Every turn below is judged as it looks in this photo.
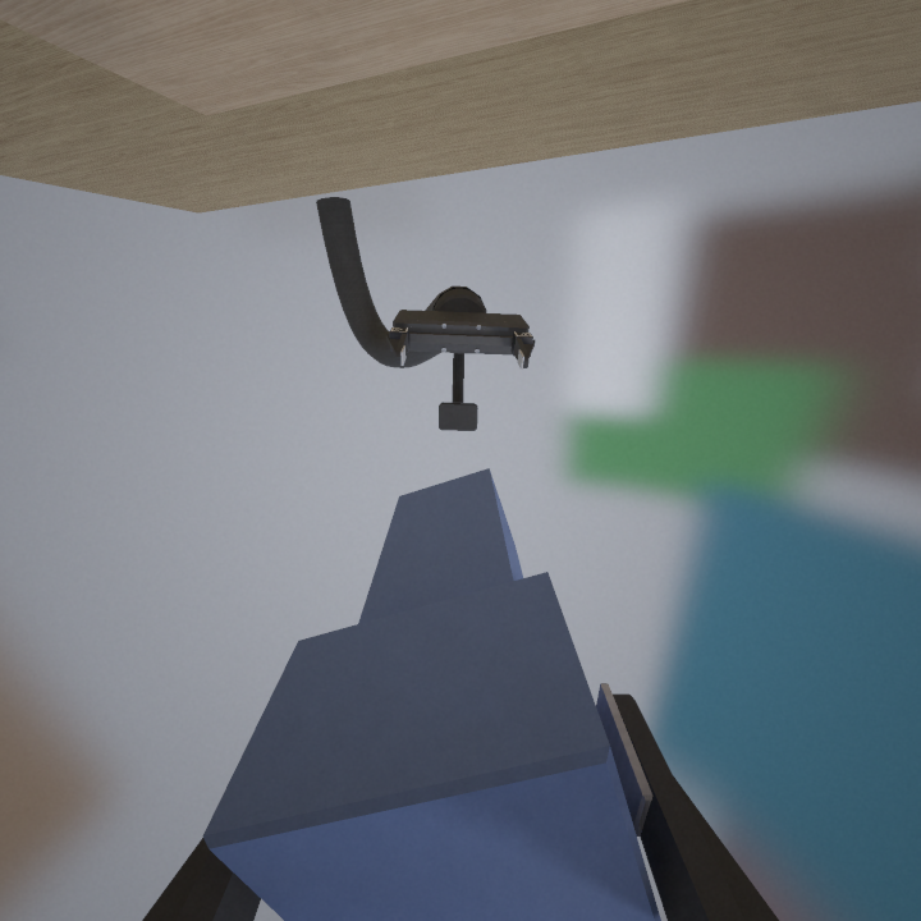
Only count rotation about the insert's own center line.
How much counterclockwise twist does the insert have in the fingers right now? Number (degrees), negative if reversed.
19

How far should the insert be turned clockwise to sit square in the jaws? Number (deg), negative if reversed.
19
